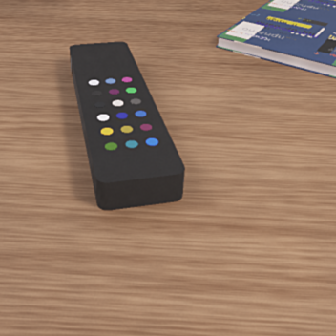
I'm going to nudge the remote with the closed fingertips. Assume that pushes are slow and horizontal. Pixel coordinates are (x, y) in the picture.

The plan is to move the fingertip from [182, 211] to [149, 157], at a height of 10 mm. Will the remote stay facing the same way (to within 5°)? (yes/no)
yes
